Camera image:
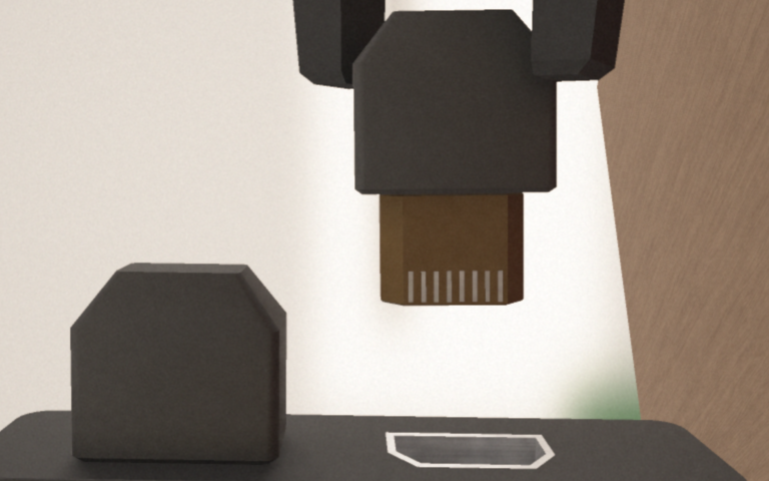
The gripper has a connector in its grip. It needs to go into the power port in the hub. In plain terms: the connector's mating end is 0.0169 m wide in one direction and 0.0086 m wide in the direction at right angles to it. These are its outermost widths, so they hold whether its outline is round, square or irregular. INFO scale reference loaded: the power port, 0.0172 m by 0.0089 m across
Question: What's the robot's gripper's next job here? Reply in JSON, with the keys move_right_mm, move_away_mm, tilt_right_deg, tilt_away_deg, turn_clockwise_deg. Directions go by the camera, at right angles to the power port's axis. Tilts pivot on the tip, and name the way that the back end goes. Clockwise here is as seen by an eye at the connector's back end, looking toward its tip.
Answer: {"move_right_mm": 2.6, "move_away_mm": -4.1, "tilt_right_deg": 2, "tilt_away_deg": -2, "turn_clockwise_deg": -1}
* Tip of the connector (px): [451, 300]
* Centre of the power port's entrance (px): [469, 450]
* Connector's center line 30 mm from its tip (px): [450, 46]
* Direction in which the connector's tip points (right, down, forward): [0.01, 1.00, 0.05]
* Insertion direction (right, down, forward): [-0.01, 1.00, 0.08]
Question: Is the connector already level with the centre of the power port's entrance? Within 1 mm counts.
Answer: No
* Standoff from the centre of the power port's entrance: 17 mm
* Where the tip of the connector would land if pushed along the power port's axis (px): [448, 436]
